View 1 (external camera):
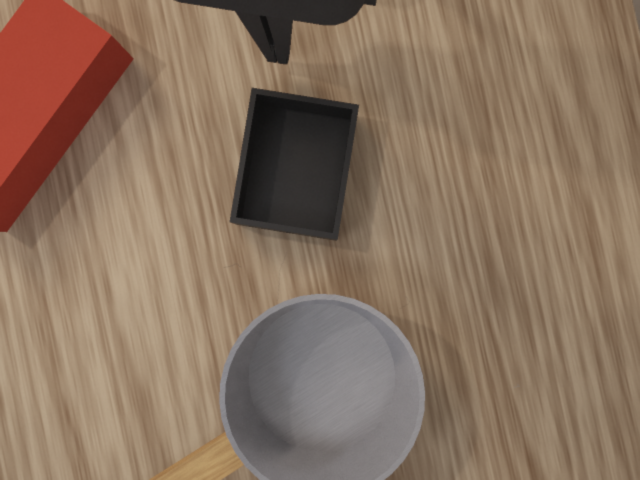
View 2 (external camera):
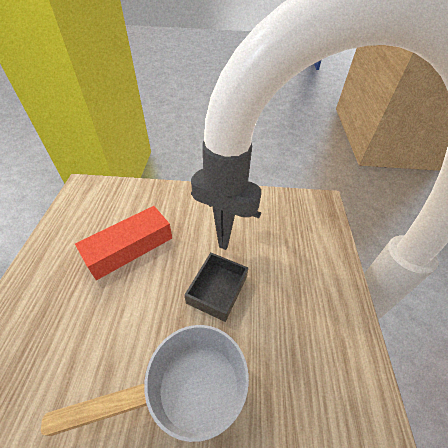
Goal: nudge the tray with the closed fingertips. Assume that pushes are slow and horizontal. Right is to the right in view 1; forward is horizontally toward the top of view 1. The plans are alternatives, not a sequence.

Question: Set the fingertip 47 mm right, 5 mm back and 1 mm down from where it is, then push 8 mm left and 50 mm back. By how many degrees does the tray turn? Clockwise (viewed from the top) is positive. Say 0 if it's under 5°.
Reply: 8

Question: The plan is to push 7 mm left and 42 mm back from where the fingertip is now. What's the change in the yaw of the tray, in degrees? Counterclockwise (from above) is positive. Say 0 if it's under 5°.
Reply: 7

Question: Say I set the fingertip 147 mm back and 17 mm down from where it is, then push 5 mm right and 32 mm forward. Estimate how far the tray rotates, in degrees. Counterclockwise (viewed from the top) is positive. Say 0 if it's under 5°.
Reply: 0

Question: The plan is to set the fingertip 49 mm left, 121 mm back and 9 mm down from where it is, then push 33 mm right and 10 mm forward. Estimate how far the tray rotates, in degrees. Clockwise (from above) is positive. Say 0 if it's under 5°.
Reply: -18

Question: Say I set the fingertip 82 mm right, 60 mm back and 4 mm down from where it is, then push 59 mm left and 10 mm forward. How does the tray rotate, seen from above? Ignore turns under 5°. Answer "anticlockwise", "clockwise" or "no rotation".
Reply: anticlockwise

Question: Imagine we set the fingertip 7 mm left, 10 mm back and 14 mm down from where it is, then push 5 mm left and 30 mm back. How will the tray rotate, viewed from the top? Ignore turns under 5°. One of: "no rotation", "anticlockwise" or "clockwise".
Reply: anticlockwise

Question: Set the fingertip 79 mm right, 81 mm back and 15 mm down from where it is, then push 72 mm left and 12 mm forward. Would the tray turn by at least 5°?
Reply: Yes

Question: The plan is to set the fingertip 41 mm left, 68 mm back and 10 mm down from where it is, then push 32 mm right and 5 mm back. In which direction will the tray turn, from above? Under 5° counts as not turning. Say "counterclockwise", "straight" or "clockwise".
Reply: straight

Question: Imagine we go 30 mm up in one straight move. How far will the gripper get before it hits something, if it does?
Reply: All the way

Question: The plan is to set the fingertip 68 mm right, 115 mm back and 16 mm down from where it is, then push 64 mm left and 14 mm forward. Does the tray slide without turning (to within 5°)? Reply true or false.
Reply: false

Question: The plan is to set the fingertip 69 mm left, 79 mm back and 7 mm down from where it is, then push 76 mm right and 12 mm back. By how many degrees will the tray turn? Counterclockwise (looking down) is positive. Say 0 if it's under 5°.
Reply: 19

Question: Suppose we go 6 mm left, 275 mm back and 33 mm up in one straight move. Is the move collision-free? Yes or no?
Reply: No
